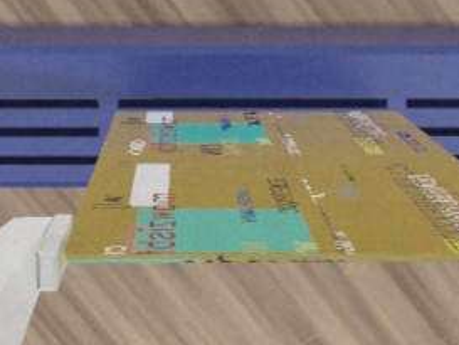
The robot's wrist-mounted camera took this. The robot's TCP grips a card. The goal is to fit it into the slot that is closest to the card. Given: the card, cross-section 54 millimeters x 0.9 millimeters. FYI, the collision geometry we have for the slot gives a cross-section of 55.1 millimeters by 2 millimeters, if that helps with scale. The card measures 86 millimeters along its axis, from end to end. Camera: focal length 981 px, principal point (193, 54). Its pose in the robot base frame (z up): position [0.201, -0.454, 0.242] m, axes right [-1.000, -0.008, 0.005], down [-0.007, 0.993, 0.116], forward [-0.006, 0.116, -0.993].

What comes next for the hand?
It's lined up and straight, so guide it straight in.

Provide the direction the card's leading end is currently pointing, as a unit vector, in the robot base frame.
[0.01, 0.00, -1.00]

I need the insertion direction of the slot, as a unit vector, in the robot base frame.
[0.00, 0.00, -1.00]

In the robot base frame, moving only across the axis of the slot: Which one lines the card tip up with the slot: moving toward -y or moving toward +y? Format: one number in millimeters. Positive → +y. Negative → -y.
0
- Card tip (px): (256, 113)
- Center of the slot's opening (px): (252, 103)
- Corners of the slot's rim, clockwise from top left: (119, 98), (385, 98), (385, 108), (119, 108)
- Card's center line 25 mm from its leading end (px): (268, 140)
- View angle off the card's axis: 11 deg

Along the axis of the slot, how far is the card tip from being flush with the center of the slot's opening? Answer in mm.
Hard to tell when looking along the axis: roughly 0 to 16 mm. A look from the side would help.
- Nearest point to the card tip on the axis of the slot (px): (256, 114)
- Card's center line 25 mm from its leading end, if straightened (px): (267, 140)
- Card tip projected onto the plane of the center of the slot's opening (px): (252, 103)
